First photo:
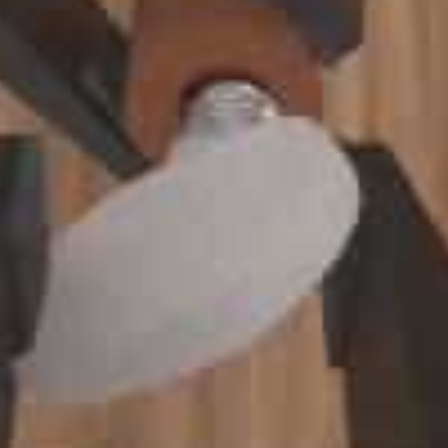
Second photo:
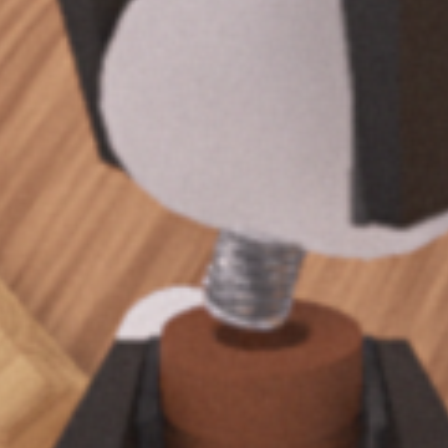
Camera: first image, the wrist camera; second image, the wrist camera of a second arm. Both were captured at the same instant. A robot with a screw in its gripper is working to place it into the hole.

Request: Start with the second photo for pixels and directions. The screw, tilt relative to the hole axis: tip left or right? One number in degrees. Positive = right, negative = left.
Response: -15
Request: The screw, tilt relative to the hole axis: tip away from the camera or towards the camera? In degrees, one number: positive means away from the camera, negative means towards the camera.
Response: 10
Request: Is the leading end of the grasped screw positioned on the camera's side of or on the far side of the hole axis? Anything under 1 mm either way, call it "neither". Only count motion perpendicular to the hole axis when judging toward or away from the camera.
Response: neither
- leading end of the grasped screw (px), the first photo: [239, 116]
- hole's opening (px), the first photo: [224, 110]
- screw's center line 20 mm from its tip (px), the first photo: [181, 236]
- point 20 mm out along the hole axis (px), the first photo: [228, 225]
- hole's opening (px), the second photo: [261, 331]
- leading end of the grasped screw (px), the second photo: [243, 306]
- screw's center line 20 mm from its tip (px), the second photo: [293, 141]
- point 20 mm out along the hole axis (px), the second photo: [261, 154]
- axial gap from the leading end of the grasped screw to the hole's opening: 3.0 mm
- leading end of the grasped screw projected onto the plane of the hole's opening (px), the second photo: [243, 331]
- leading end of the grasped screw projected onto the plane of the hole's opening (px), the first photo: [238, 101]
